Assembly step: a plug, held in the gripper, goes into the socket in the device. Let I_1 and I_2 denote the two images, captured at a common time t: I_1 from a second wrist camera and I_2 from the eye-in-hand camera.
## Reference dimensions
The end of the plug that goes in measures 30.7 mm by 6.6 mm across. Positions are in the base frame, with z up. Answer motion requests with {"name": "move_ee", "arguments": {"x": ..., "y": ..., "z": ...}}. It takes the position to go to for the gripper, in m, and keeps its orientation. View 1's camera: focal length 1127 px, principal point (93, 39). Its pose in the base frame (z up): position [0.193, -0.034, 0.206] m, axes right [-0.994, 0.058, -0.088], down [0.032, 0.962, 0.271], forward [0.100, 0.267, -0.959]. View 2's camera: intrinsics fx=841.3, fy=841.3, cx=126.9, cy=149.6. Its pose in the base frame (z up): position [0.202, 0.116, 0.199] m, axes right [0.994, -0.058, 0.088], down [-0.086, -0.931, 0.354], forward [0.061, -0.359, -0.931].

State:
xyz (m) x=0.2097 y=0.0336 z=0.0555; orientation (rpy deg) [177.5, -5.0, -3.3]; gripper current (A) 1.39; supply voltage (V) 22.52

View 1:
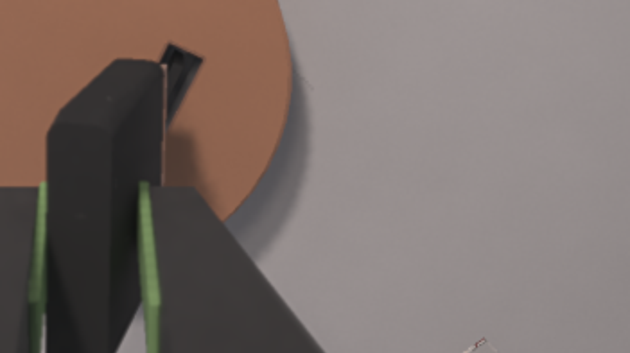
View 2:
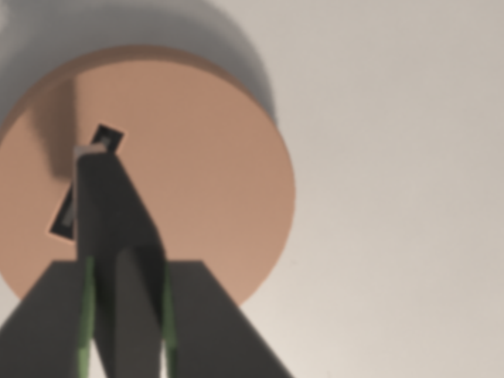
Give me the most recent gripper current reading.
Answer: 1.39 A
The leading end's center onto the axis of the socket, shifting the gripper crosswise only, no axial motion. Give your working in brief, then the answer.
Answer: Now at x=0.2097 y=0.0336 z=0.0555
Move by x=0.0000 y=-0.0001 z=0.0000
x: 0.2097 + 0.0000 = 0.2097
y: 0.0336 - 0.0001 = 0.0335
z: 0.0555 + 0.0000 = 0.0555
Answer: {"name": "move_ee", "arguments": {"x": 0.2097, "y": 0.0335, "z": 0.0555}}
